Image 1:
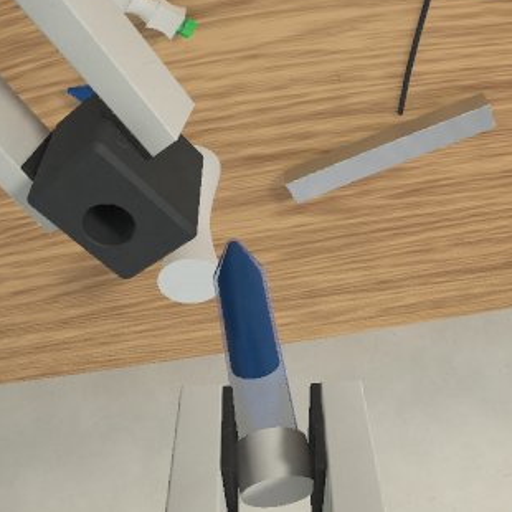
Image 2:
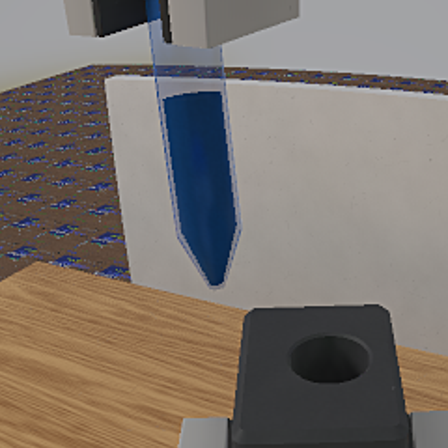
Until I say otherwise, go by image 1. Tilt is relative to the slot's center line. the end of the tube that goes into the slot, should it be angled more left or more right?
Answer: right
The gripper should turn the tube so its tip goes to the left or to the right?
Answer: So the tip goes to the right.
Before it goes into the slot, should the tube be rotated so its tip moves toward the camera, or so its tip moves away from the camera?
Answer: It should be rotated so its tip moves away from the camera.
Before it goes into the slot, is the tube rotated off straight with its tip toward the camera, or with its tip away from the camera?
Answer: It's rotated with its tip toward the camera.
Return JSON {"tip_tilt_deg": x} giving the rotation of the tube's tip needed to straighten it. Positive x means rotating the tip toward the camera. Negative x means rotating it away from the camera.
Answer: {"tip_tilt_deg": -4}
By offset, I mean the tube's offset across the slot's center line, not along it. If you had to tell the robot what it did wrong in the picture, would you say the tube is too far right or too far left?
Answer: I'd say it's too far right.
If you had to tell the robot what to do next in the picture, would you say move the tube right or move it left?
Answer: I'd say move it left.
